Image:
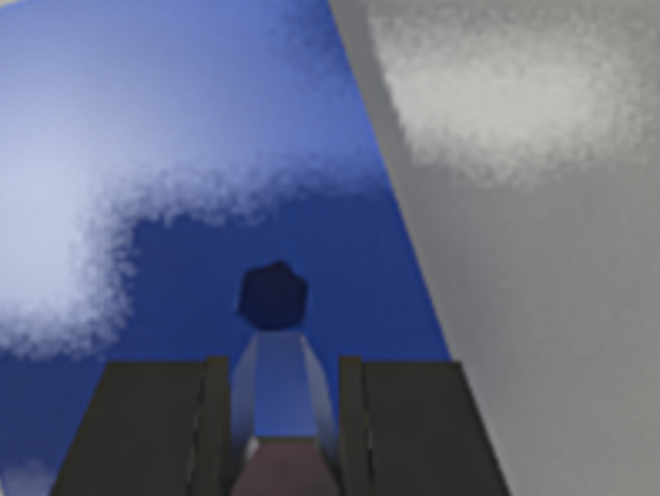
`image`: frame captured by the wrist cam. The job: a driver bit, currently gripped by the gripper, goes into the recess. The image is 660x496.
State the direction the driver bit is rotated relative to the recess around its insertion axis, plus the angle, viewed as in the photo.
clockwise, 19.1°
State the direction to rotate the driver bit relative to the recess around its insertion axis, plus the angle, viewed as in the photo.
counterclockwise, 19.1°
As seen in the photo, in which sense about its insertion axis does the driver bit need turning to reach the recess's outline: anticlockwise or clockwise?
anticlockwise
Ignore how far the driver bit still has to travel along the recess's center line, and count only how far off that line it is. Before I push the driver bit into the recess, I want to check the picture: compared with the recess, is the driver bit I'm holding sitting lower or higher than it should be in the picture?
lower
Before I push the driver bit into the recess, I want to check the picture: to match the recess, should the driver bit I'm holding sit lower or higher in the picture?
higher
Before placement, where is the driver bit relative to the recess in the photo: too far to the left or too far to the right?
It's too far to the right.
